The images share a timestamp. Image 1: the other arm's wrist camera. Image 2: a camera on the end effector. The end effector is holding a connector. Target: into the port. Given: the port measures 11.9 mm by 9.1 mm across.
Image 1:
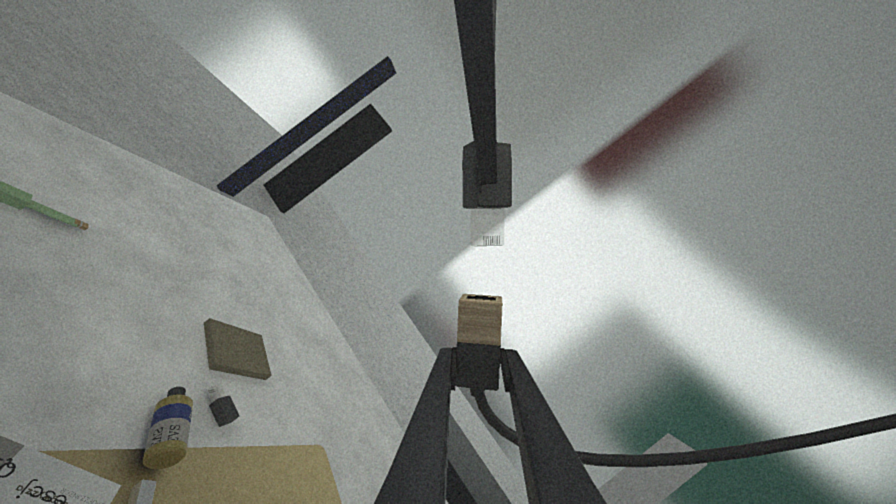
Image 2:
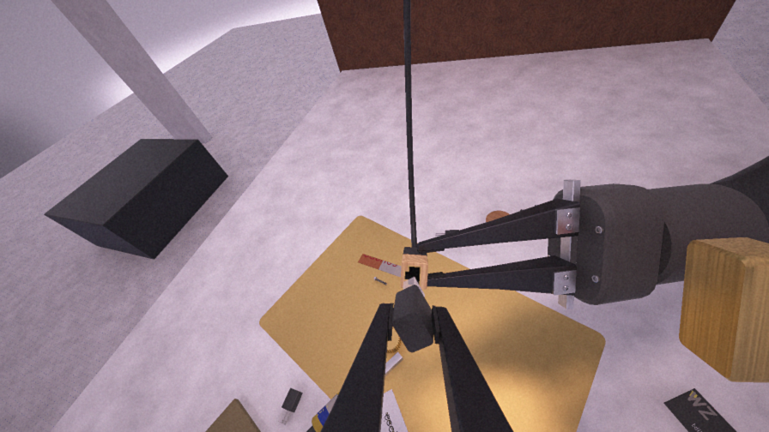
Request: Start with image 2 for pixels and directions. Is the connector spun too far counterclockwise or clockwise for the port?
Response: Counterclockwise
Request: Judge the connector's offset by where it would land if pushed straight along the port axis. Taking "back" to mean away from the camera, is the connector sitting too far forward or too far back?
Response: too far forward
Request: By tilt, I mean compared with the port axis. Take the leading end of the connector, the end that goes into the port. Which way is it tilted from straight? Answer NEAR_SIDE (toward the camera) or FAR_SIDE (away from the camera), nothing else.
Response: NEAR_SIDE
